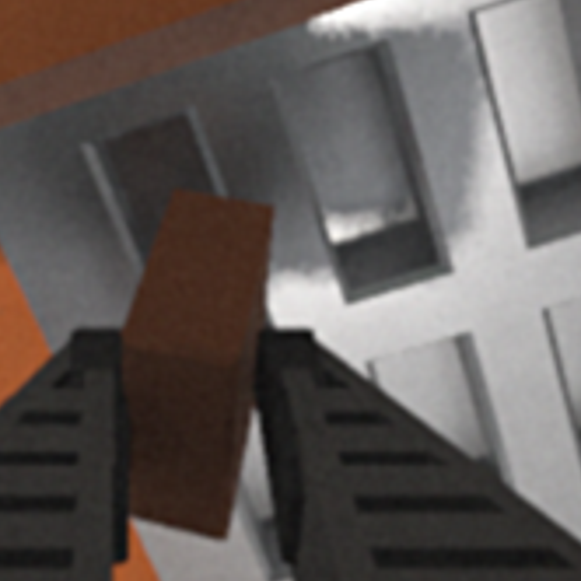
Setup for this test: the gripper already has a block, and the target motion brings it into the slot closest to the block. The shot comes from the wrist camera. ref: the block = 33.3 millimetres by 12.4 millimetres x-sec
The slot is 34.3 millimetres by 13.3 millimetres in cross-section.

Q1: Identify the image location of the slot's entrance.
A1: (182, 239)

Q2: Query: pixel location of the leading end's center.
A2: (220, 288)

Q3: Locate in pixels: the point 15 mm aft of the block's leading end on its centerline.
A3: (196, 378)

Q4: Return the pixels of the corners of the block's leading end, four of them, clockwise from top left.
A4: (183, 190), (267, 205), (254, 374), (181, 358)

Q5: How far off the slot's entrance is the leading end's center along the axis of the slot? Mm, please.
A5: 6 mm

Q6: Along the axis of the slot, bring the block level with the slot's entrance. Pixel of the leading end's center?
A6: (216, 262)

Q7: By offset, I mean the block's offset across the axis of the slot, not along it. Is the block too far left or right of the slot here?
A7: right

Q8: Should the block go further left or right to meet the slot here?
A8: left

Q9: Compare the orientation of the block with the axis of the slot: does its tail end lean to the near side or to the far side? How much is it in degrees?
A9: 11° to the far side

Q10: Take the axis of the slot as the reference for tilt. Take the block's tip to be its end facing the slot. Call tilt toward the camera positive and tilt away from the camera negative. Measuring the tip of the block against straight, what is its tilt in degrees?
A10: +11°

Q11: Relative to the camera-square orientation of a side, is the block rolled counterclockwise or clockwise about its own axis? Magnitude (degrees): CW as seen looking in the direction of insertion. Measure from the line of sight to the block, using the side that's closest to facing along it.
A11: 9° counterclockwise

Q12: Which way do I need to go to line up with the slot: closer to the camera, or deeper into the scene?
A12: Closer to the camera.

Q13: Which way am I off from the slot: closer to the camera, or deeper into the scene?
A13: Deeper into the scene.

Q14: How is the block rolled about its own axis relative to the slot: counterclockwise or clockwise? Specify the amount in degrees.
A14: 21° clockwise
